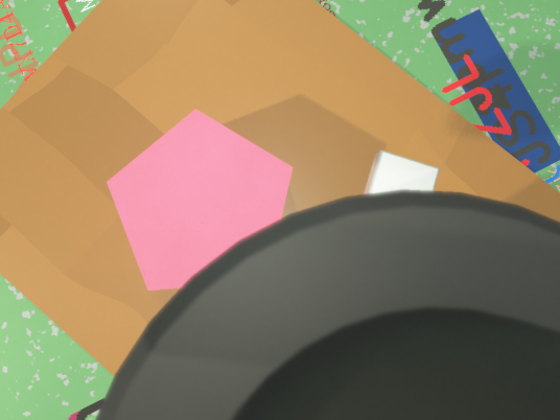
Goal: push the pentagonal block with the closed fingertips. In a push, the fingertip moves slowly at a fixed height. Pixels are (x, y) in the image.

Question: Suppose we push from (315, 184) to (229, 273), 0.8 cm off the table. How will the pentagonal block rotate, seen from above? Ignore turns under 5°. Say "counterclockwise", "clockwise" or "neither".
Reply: clockwise
